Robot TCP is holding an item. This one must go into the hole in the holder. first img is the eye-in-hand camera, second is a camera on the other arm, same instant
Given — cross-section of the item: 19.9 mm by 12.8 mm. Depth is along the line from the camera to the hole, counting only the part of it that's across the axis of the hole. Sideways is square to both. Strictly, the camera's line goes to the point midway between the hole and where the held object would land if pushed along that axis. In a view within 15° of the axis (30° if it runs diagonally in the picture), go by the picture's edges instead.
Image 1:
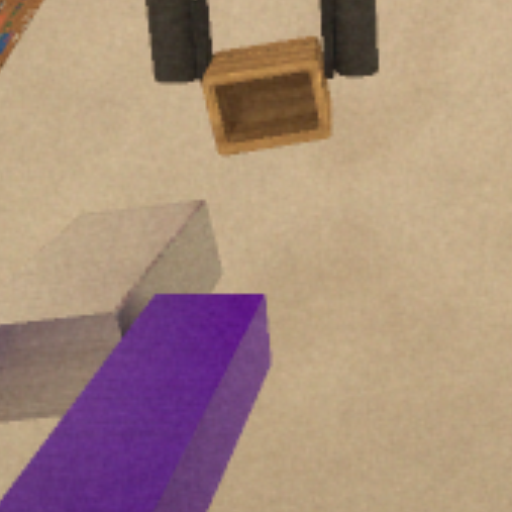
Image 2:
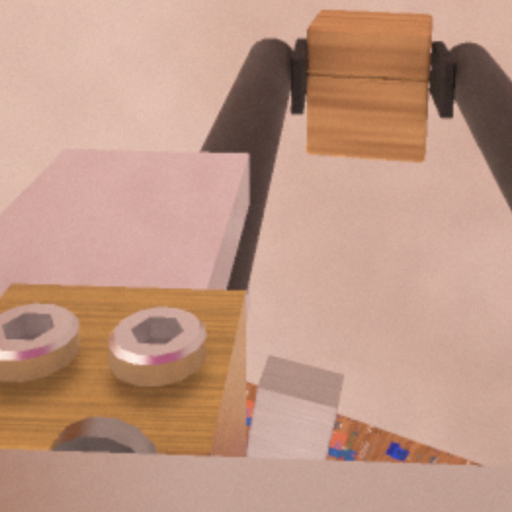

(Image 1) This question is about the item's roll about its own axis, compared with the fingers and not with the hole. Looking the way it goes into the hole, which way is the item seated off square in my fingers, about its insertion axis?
Counterclockwise
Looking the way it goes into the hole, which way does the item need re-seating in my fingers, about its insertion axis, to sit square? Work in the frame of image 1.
Clockwise
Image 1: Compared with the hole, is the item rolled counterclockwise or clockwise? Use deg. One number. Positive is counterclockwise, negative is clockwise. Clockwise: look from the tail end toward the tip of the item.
0
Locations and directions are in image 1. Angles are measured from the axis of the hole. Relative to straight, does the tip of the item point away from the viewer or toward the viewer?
toward
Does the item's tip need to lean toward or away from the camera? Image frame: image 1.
It needs to lean away from the camera.
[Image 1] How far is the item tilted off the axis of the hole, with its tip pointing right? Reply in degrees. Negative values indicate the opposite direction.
9
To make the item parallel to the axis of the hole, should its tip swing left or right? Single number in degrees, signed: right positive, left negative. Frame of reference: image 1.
-9
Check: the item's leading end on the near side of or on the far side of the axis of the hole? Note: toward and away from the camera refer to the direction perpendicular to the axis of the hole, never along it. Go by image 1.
Far side
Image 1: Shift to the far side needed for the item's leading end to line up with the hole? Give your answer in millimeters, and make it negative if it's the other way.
-8.4
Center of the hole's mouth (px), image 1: (267, 109)
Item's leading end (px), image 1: (151, 245)
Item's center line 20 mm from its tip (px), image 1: (101, 304)
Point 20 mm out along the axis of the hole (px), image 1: (262, 135)
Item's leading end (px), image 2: (302, 380)
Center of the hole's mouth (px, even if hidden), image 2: (368, 143)
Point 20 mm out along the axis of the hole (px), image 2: (365, 226)
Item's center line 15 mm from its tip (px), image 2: (291, 430)
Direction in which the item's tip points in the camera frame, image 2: [0.18, -0.94, -0.29]
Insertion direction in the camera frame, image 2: [0.01, -0.96, -0.28]
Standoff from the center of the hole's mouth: 64.5 mm
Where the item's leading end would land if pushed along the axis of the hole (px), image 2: (303, 136)
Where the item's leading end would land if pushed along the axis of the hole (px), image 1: (200, 127)
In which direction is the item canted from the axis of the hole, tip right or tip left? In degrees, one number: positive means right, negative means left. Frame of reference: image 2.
10
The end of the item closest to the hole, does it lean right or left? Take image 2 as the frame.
It leans right.
